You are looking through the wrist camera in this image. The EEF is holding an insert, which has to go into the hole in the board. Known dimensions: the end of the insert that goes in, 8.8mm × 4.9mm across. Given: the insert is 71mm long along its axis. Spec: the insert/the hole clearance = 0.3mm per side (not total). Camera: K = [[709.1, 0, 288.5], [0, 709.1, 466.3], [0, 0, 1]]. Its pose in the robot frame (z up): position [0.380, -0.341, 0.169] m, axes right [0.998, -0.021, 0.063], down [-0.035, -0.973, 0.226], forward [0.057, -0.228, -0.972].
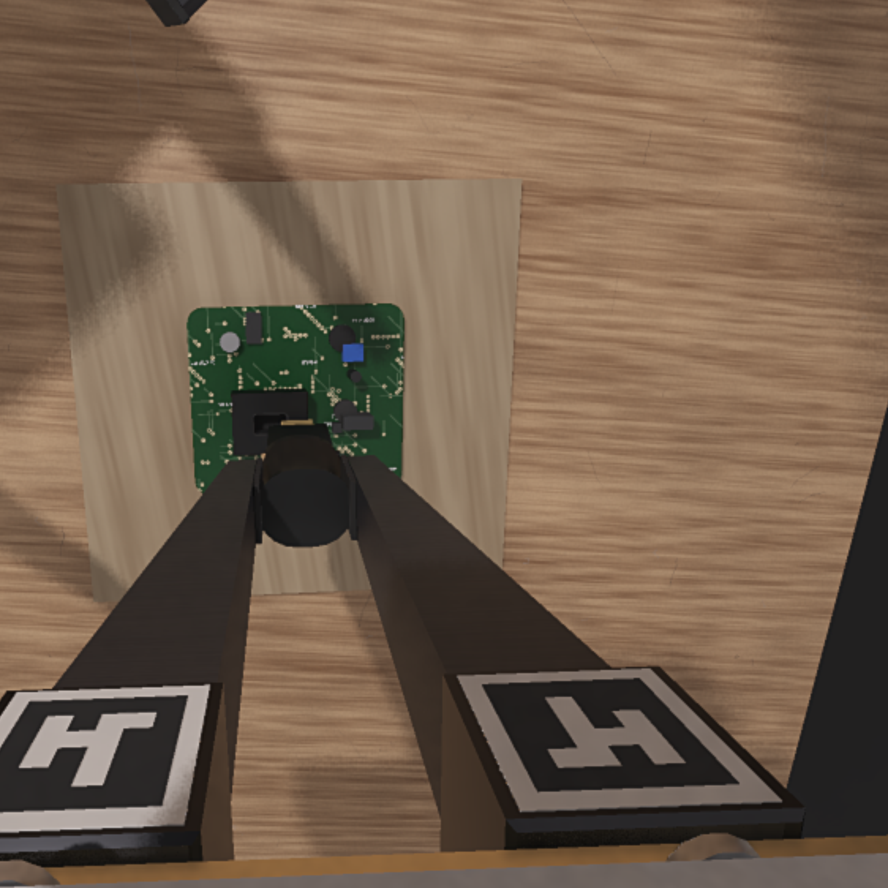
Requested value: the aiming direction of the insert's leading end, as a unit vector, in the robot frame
[0.05, 0.04, -1.00]

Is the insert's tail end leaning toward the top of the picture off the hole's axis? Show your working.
Leading end at x=297, y=428
50 mm back along its center line: x=302, y=477
If it were straight, that would be at x=314, y=469
The difference has a component of 8.5 px toward the bottom of the picture
At about 4.56 px/mm, that's 8.5 / 4.56 = 1.9 mm
Its tail end leans asin(1.9 / 50) = 2° that way, so its leading end points toward the top of the picture
Final answer: No

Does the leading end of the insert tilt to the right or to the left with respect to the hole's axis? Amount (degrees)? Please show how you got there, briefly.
Leading end at x=297, y=428
50 mm back along its center line: x=302, y=477
If it were straight, that would be at x=314, y=469
The difference has a component of 12.6 px to the left
At about 4.68 px/mm, that's 12.6 / 4.68 = 2.7 mm
Its tail end leans asin(2.7 / 50) = 3° that way, so its leading end points to the right
Final answer: 3° right

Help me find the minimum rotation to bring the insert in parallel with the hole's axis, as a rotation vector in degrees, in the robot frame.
[-2, 3, 0]

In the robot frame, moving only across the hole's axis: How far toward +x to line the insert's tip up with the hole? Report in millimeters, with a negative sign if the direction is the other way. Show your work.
Move to the right ≈ -7.3 mm, along [1.00, -0.02, 0.00]
Move toward the bottom of the picture ≈ -0.2 mm, along [-0.02, -1.00, 0.00]
x: -7.3 × 1.0 + -0.2 × -0.02 = -7.3 mm
Final answer: -7.3

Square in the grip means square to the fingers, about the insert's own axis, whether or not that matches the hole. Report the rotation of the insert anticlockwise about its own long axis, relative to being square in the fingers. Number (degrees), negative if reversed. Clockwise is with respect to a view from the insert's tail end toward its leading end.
0
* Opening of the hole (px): x=270, y=424
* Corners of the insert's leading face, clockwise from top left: x=282, y=420, x=311, y=419, x=312, y=436, x=282, y=437
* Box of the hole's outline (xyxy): [253, 414, 286, 434]
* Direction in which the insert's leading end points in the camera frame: [-0.01, -0.26, 0.96]

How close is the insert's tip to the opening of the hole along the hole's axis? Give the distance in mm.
Can't tell exactly from nearly end-on: probably 0 to 20 mm. A side view would help.
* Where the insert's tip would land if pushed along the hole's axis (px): x=295, y=424
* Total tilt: 4°
